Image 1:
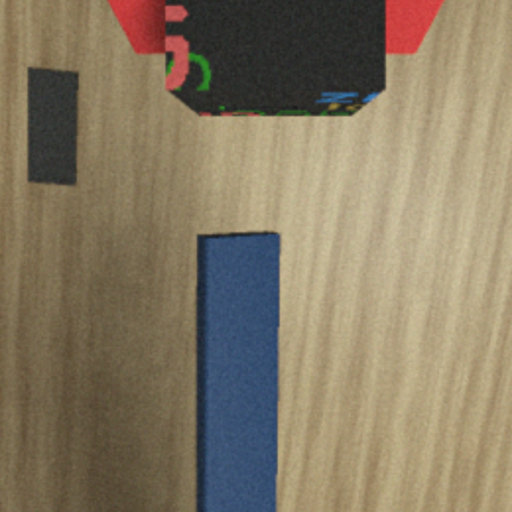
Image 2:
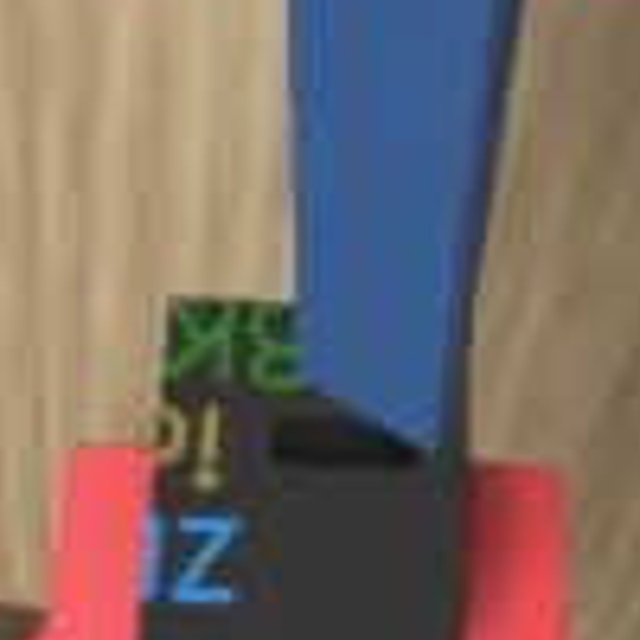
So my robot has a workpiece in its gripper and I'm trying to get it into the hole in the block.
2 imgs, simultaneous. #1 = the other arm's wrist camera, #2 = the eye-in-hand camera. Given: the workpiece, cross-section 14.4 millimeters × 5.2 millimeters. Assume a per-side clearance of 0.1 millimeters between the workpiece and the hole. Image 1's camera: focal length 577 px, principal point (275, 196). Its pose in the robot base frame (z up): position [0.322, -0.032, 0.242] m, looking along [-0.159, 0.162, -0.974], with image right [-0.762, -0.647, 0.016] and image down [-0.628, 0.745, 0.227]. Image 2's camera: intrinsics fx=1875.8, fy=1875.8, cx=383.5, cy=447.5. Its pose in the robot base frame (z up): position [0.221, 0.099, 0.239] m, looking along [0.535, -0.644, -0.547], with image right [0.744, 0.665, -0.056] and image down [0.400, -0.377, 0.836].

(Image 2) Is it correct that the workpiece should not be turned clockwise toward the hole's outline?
Yes

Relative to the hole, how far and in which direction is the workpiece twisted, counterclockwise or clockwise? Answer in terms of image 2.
It's twisted 30° clockwise.
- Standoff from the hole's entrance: 22.5 mm

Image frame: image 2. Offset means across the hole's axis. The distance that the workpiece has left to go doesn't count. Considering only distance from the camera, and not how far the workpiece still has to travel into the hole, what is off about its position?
It is too close to the camera
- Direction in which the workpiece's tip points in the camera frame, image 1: [0.01, -1.00, -0.06]
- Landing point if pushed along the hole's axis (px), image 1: (238, 104)
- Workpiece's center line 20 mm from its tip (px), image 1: (238, 346)
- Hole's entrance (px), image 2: (346, 442)
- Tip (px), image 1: (239, 234)
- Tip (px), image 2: (377, 391)
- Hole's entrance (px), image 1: (256, 107)
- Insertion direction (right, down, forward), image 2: [-0.02, 0.37, 0.93]

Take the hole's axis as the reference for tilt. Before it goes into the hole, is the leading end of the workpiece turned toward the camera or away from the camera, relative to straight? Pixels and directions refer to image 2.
toward
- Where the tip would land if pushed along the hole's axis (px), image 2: (374, 482)
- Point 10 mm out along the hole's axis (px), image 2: (346, 402)
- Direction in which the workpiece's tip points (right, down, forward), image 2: [-0.03, 0.40, 0.92]

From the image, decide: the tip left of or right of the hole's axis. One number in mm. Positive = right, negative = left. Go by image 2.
2.8

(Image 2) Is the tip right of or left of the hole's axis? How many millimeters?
2.8 mm right

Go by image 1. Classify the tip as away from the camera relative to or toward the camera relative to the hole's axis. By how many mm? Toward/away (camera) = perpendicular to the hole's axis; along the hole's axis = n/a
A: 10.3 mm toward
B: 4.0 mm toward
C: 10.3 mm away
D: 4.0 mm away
B

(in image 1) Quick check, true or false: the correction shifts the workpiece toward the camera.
False
